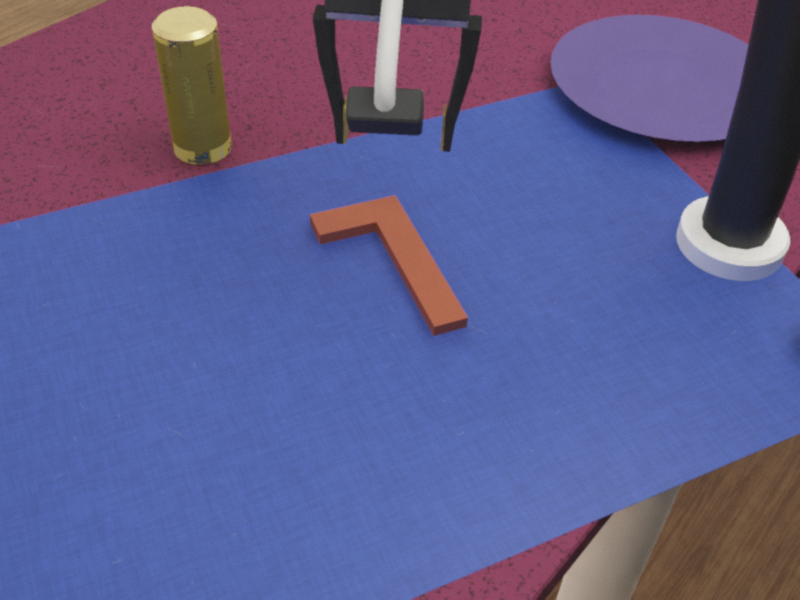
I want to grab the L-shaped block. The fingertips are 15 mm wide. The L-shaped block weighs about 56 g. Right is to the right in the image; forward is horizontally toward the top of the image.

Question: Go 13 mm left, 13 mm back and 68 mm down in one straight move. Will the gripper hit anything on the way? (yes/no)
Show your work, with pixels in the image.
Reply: Path of the gripper's tip: (393, 142) to (375, 216)
Height above the table: 86 mm to 18 mm
Nothing is in the way.
Answer: no
